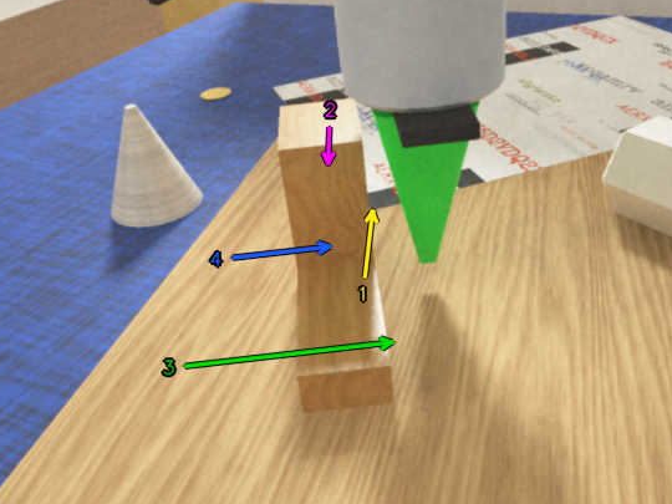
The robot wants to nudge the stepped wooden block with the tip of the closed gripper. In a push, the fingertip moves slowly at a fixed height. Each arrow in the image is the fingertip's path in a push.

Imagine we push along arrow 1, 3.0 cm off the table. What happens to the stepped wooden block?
It slides, and turns counterclockwise by about 20° (seen from above).
